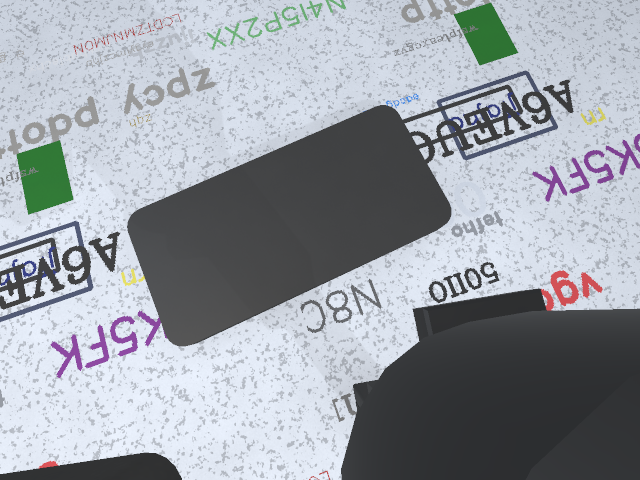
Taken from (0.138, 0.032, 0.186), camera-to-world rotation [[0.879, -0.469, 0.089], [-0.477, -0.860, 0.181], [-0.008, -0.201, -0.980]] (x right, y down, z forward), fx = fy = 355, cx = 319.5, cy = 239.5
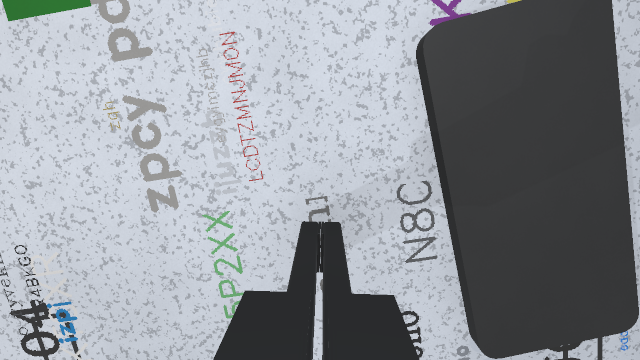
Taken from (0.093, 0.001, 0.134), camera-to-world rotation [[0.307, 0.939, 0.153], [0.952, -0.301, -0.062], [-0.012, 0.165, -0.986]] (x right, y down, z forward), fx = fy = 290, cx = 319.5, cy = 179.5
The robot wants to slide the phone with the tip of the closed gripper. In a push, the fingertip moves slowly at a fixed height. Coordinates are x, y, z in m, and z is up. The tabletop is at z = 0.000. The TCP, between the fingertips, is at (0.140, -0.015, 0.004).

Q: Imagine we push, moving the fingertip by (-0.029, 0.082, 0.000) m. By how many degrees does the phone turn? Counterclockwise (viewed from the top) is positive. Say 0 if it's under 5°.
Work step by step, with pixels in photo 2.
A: The push goes from (320, 239) to (478, 124).
In photo 2, it goes mostly right.
The center of mass is at (531, 188).
The push's line passes above the center of mass.
Pushing right, above the center of mass, turns it clockwise.
Answer: -20

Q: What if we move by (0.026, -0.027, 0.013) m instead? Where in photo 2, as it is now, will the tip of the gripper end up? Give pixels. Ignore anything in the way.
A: (279, 321)

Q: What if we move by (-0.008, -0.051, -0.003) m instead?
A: (214, 252)

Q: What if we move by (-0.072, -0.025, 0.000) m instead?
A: (215, 106)
